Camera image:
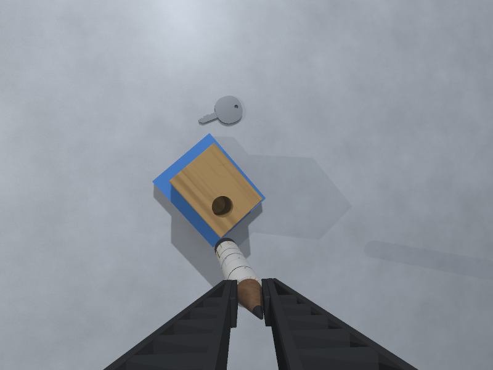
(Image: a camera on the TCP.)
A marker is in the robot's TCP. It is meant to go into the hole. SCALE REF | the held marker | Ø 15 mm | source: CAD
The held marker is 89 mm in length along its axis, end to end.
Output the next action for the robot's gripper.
Tilt the marker's back end 6° up in the image, pivoting on its leading end. Shift the marker 1.9 mm right and 26.2 mm up in the image. Then push it straight in.
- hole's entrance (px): (222, 206)
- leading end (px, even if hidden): (225, 248)
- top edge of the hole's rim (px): (222, 195)
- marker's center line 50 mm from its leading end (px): (240, 277)
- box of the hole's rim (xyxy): [211, 196, 233, 217]
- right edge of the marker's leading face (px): (234, 247)
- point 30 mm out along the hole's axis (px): (228, 209)
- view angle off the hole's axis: 9°
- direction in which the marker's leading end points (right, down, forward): [-0.23, -0.09, 0.97]
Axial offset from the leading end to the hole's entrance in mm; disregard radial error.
Can't tell exactly when looking along the axis: about 21 to 45 mm. A look from the side would settle it.
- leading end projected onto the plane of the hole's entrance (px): (220, 241)
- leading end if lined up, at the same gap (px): (228, 209)
